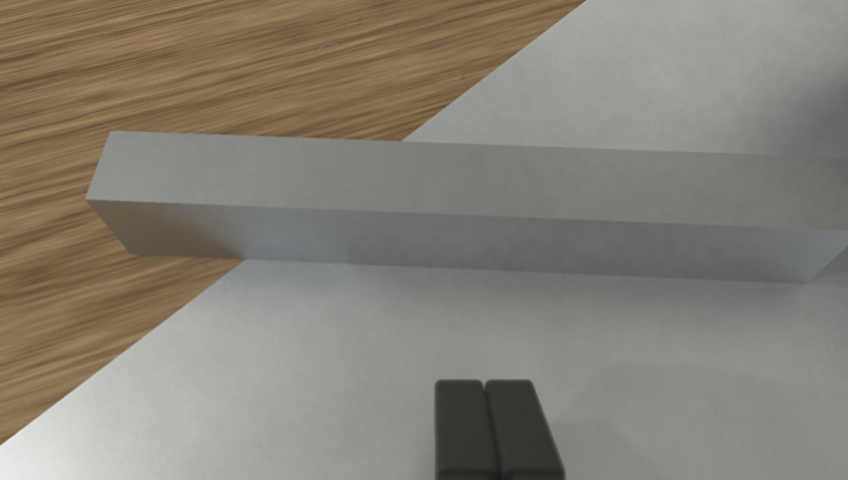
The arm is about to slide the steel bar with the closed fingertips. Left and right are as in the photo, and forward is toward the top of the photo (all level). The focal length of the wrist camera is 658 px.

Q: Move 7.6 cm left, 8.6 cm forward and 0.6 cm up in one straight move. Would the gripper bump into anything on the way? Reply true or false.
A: true

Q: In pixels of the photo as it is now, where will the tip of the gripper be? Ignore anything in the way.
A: (178, 95)

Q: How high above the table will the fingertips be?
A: 2.2 cm
